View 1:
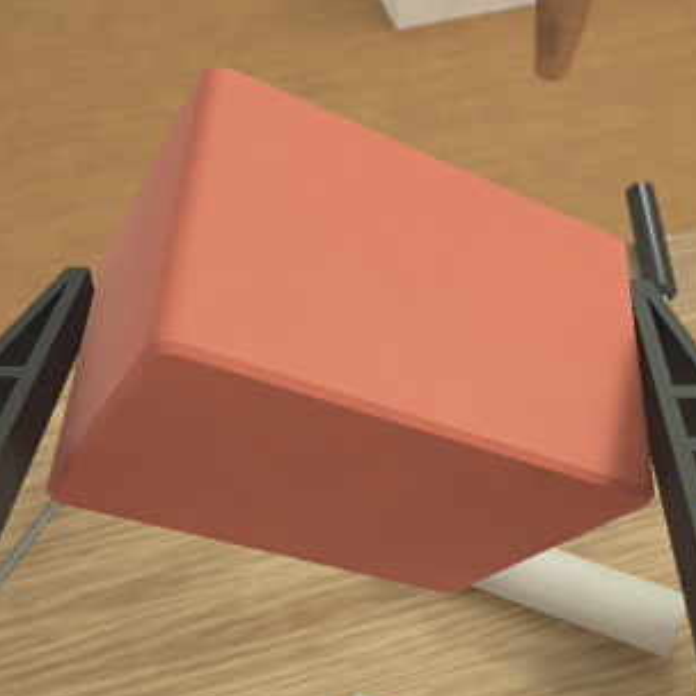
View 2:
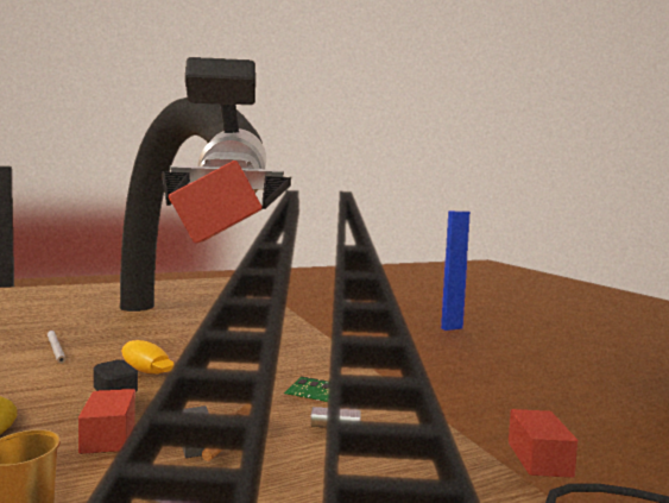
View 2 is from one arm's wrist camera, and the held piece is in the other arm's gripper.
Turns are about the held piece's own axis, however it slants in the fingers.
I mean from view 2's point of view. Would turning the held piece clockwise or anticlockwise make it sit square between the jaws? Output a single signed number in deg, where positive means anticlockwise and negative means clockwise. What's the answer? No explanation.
-30.5
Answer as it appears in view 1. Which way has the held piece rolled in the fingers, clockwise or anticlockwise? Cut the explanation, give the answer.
clockwise
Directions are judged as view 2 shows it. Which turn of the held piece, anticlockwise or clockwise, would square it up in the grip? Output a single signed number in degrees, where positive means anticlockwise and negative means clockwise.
-30.5
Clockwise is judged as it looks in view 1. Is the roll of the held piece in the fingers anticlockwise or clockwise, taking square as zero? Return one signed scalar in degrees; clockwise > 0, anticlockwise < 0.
30.5
